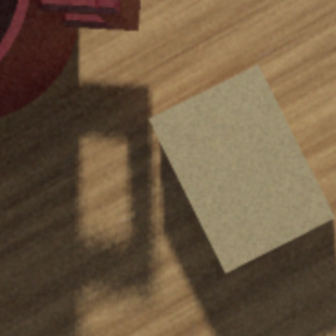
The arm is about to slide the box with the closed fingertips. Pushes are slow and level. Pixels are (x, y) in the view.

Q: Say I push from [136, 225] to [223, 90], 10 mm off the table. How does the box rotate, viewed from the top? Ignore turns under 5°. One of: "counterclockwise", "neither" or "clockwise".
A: clockwise
